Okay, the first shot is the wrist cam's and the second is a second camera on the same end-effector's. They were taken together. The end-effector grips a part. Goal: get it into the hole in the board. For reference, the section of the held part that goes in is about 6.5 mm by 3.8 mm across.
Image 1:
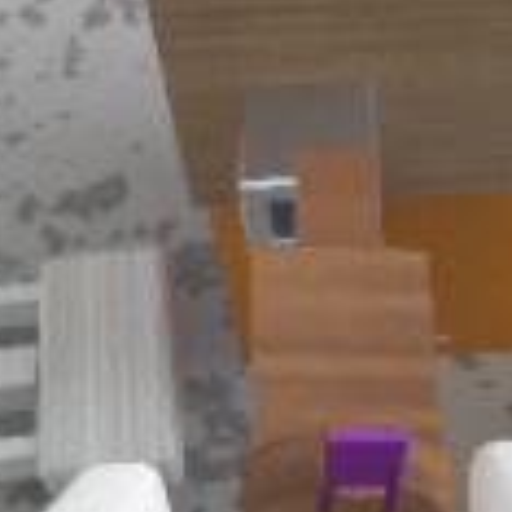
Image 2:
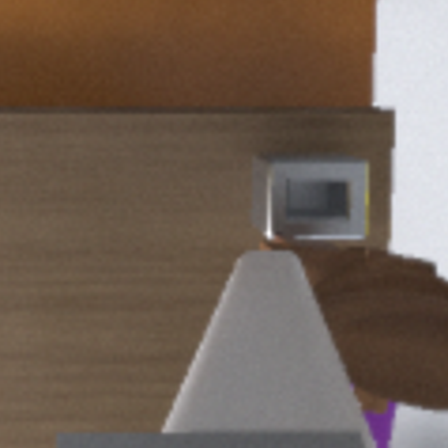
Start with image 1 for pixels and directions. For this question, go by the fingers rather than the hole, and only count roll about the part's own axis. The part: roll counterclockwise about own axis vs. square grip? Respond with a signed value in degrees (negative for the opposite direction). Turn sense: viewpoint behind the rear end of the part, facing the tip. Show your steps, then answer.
Across its tip, its midline runs from (295, 165) to (373, 169)
Square in the fingers, that would run from (295, 169) to (373, 164)
So it's rolled about 8° clockwise
Final answer: -8

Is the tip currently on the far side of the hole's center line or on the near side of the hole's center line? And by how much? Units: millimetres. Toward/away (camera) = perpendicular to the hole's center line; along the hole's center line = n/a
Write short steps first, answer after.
Image 1: tip at (334, 167), hole at (312, 220)
Image 2: tip at (297, 252), hole at (318, 200)
Let g be the gap along the axis, d the offset away from image 1's camera, and s the offset to the right in image 1
s ≈ 2.1 mm
In image 1 it looks -4.2 mm out along the axis: 0.73 g + 0.68 d - 0.01 s = -4.2
In image 2 it looks 6.6 mm across the axis (down is positive): -0.92 d + 0.4 s = 6.6
Solving: g = 0.1 mm, d = -6.3 mm
Final answer: near side, 6.3 mm

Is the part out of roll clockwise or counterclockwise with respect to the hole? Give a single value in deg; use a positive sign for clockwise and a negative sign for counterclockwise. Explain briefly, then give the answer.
Across its tip, its midline runs from (295, 165) to (373, 169)
Matched to the hole, that would run from (295, 169) to (373, 165)
So it's rolled about 8° clockwise
Final answer: 8

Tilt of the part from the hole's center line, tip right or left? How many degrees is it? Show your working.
Tip at (334, 167)
30 mm back along its center line: (346, 475)
If it were straight, that would be at (346, 475)
The difference has a component of 0.0 px right
At about 13.88 px/mm, that's 0.0 / 13.88 = 0.0 mm
Its rear end leans asin(0.0 / 30) = 0° that way
Final answer: 0°

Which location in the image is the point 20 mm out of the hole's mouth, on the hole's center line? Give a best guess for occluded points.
(316, 410)

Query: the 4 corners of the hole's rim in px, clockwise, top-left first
(268, 204), (351, 199), (354, 236), (273, 240)

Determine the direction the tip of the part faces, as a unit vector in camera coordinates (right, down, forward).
[-0.05, -0.87, 0.48]

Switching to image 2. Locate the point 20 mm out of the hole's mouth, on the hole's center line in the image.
(363, 222)

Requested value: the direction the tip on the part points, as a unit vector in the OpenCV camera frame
[-0.03, -0.15, 0.99]

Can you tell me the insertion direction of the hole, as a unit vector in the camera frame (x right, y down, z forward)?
[-0.03, -0.15, 0.99]

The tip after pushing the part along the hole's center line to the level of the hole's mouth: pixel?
(297, 252)

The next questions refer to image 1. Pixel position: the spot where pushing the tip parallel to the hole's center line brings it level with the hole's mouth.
(334, 165)
